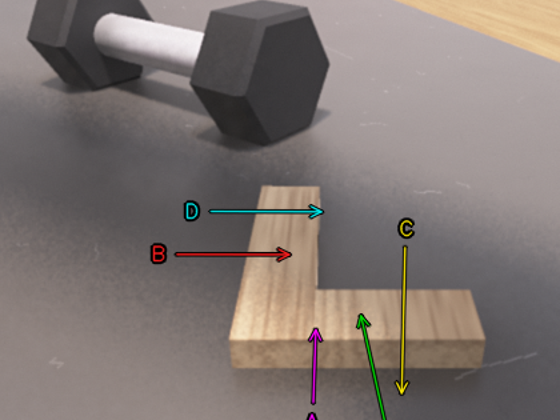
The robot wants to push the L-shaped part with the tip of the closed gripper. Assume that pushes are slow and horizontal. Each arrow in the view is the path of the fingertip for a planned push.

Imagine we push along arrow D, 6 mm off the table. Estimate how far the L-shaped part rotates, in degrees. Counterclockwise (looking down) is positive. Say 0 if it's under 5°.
-27
